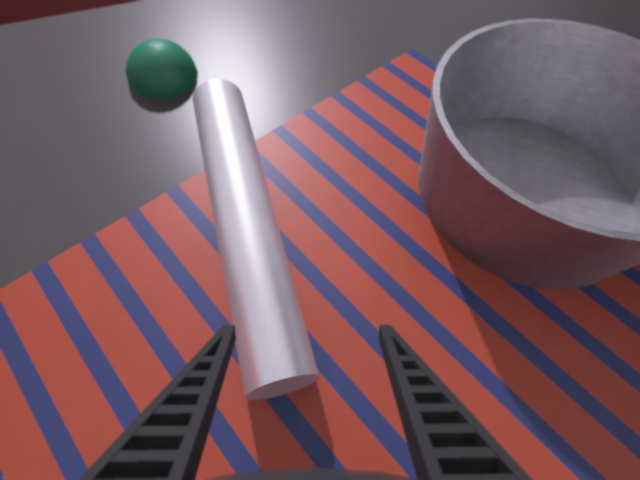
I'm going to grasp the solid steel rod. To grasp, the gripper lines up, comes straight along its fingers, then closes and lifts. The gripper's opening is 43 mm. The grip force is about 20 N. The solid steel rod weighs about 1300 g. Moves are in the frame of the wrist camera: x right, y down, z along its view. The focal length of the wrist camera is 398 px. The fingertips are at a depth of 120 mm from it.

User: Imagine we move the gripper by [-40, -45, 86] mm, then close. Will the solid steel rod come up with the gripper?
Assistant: No
